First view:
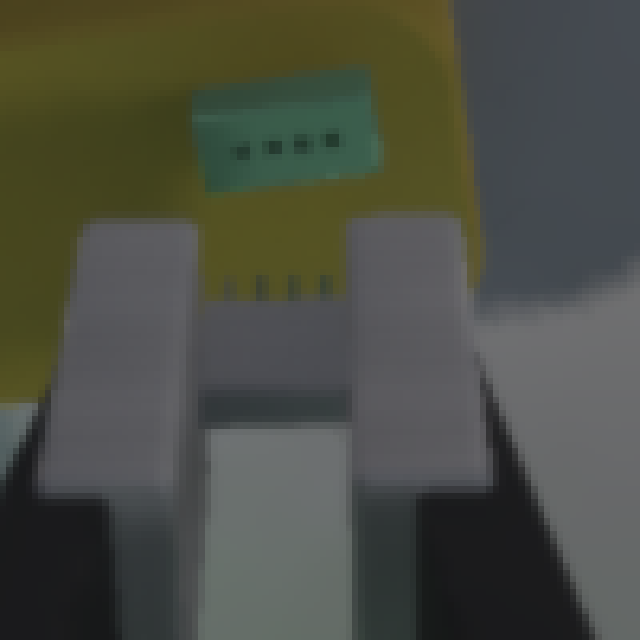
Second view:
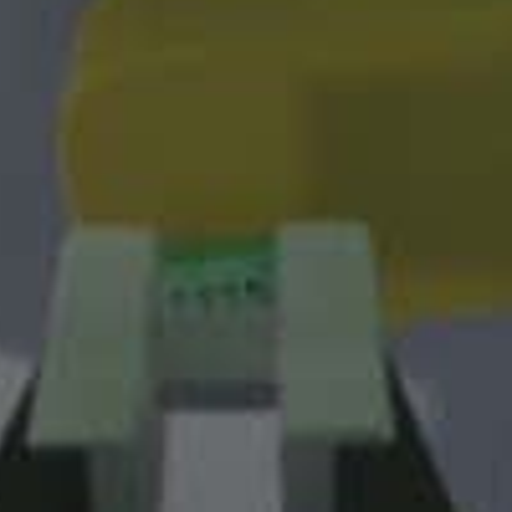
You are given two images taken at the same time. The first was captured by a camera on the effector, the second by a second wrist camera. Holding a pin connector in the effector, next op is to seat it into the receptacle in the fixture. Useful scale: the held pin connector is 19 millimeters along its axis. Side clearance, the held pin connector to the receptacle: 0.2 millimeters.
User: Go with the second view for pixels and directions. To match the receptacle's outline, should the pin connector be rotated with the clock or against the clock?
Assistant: against

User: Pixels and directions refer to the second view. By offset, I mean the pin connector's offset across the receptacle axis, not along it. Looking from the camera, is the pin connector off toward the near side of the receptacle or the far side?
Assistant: Near side

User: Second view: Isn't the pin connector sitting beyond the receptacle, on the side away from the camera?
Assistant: No
